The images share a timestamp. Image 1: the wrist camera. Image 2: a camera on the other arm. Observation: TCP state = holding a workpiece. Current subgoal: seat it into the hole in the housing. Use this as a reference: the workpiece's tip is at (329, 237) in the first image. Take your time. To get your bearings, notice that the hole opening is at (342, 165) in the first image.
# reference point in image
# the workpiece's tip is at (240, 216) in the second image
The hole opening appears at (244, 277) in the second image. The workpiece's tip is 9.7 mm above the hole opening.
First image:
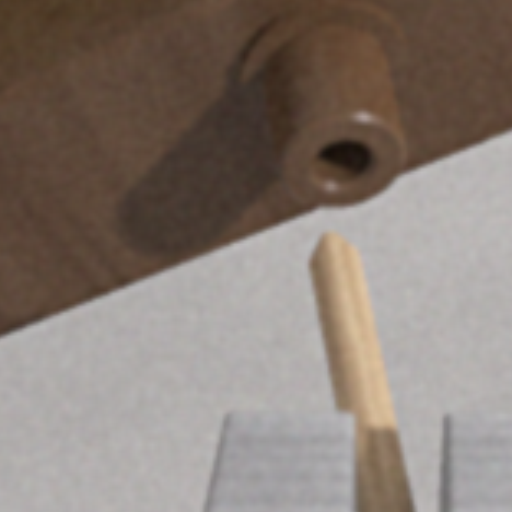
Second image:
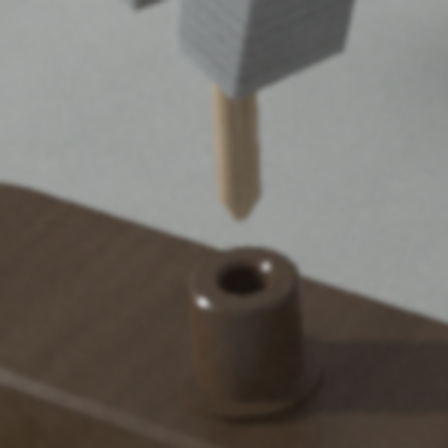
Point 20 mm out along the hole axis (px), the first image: (377, 341)
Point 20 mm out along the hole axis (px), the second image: (234, 114)
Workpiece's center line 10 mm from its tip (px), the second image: (236, 132)
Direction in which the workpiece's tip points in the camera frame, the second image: [0.00, 0.93, 0.38]
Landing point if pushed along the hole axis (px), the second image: (245, 295)
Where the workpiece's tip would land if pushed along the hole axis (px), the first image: (314, 154)
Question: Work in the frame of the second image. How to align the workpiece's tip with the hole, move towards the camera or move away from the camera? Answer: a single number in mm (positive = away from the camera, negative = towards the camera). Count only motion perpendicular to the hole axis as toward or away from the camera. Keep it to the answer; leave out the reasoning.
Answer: 3.0
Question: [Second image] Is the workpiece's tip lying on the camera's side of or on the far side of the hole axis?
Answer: Camera's side
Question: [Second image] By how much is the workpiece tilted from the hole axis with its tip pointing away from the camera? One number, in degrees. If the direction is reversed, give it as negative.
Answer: -2
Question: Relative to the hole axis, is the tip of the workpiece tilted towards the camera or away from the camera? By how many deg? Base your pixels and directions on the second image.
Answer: Towards, 2 degrees
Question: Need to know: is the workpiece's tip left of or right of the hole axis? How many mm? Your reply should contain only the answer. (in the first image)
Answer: Left, 2.3 mm
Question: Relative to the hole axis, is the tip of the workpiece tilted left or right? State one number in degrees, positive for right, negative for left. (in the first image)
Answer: -1
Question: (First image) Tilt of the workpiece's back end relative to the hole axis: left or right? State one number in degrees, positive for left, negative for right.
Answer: -1
